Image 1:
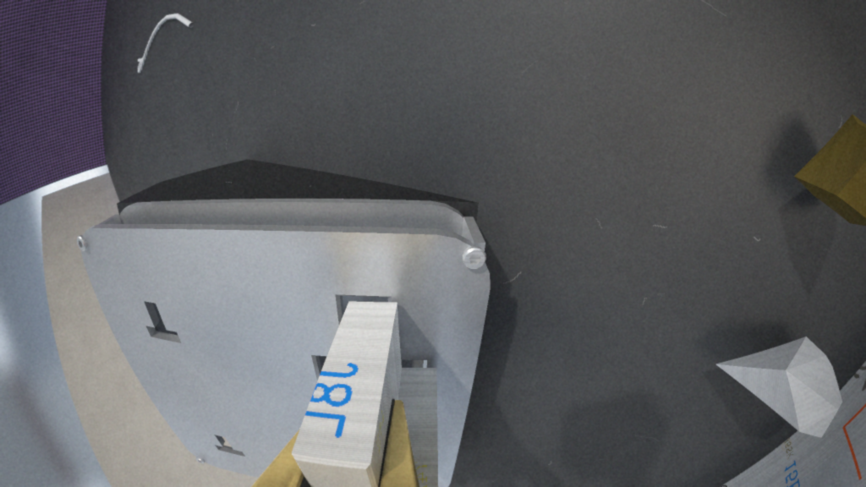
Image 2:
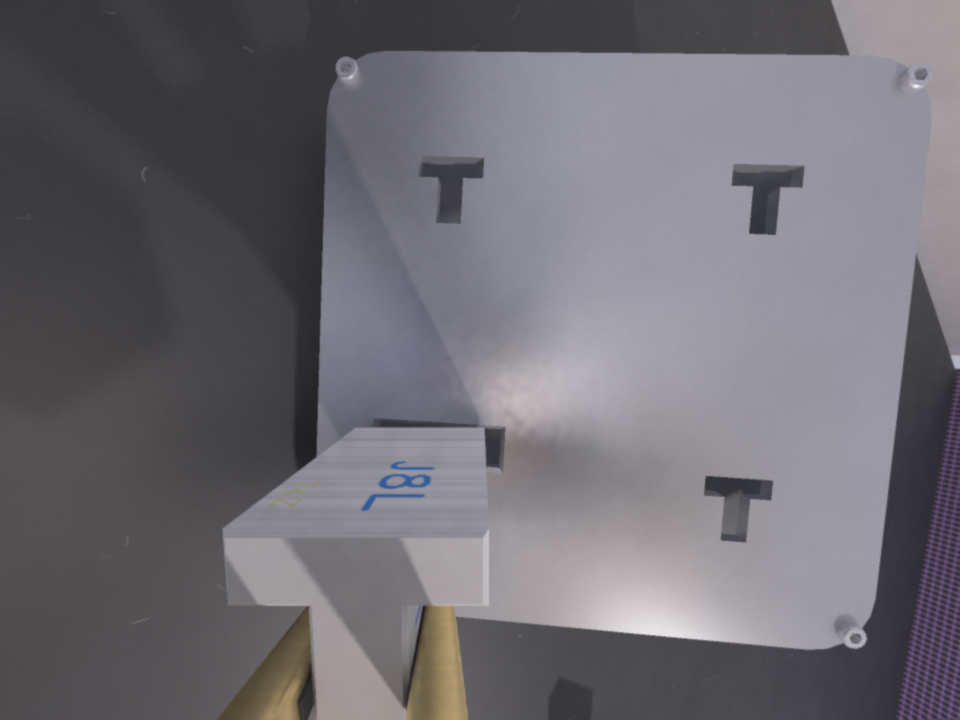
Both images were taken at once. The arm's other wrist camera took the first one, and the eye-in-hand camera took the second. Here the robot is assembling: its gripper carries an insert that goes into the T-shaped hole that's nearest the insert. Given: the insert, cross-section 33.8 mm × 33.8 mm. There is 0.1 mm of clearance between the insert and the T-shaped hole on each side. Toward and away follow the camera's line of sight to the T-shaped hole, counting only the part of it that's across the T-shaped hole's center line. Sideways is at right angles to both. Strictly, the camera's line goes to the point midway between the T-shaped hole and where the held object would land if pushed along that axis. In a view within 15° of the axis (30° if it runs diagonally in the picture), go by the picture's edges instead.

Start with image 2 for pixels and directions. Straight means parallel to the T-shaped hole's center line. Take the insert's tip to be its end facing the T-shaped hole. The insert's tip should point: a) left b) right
b

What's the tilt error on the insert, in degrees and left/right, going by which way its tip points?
4° left

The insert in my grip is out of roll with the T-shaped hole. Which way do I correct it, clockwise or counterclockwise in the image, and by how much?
Clockwise, by 3°.

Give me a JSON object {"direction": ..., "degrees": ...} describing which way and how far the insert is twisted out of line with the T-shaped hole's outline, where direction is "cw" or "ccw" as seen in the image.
{"direction": "ccw", "degrees": 3}

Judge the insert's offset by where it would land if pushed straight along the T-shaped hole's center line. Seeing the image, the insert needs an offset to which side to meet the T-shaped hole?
The right

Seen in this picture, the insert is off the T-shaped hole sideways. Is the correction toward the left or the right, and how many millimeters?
Toward the right, 3.3 mm

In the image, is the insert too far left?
Yes
